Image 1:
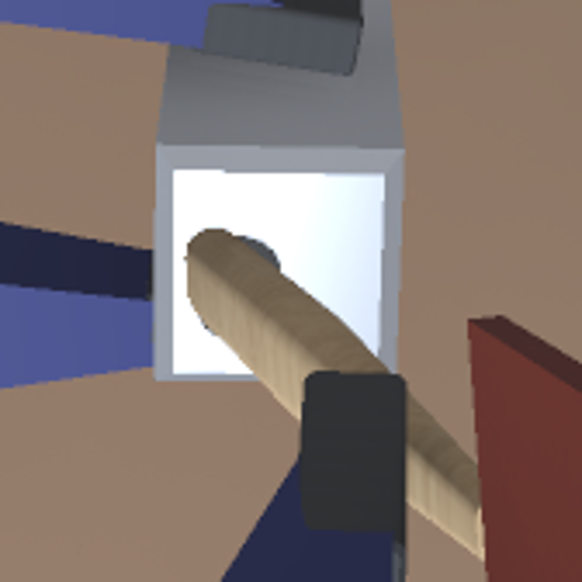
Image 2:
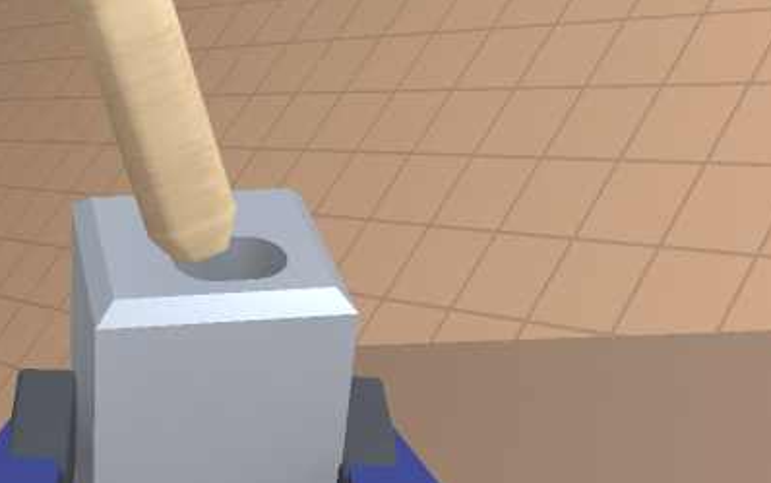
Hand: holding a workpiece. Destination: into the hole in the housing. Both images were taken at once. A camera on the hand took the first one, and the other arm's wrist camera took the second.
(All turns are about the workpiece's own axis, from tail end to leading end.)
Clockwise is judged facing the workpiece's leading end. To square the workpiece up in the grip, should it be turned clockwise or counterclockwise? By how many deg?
Counterclockwise, 7°
